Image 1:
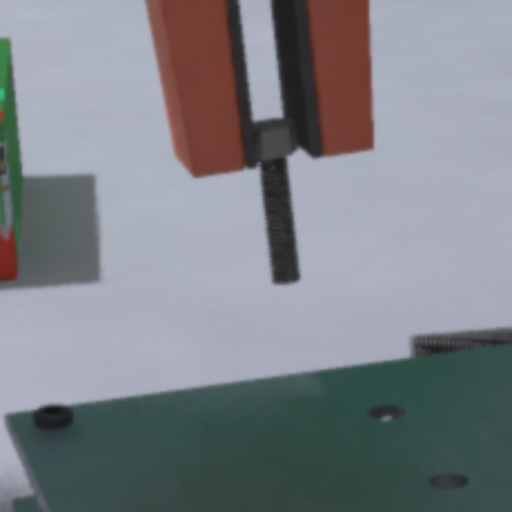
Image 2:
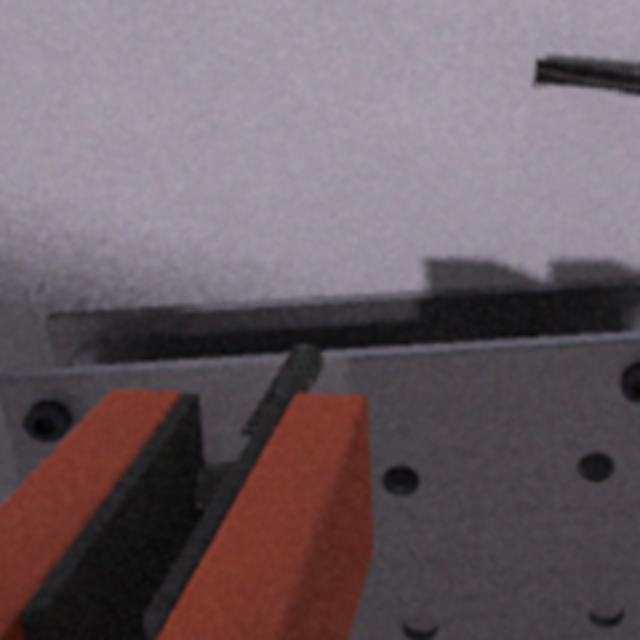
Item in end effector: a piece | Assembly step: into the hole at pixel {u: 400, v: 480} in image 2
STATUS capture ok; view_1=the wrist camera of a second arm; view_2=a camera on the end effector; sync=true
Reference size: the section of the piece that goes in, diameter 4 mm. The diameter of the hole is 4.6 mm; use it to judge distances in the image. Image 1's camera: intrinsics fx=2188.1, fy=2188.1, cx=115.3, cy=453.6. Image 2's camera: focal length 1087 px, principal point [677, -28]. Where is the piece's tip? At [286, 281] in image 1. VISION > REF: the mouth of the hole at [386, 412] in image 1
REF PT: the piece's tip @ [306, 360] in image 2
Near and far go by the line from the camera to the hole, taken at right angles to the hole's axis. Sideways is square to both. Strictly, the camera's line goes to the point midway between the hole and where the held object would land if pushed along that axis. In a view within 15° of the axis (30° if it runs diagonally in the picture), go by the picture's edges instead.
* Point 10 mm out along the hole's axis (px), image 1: [384, 335]
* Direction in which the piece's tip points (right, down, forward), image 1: [0.13, 0.94, 0.32]
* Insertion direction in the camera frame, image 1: [0.07, 0.92, 0.38]
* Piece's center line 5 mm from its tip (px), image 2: [290, 387]
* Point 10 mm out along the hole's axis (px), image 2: [384, 545]
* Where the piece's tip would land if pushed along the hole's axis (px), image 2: [330, 305]
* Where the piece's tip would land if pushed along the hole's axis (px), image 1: [289, 353]
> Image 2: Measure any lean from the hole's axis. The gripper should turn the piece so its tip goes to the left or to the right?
So the tip goes to the left.
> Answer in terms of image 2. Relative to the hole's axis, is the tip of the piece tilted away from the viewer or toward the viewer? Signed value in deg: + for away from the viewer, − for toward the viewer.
+2
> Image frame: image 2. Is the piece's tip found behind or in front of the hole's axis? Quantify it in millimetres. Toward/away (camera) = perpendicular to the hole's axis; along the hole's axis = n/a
In front, 21 mm
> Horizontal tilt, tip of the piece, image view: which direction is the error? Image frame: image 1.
Right
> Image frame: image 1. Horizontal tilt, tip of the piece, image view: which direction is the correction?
Left
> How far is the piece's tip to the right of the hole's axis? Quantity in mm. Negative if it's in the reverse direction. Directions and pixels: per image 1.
-12
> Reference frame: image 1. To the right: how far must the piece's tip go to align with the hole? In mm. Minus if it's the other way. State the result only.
+12
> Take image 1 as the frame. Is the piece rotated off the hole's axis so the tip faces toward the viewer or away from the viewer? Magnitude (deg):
Toward, 3°
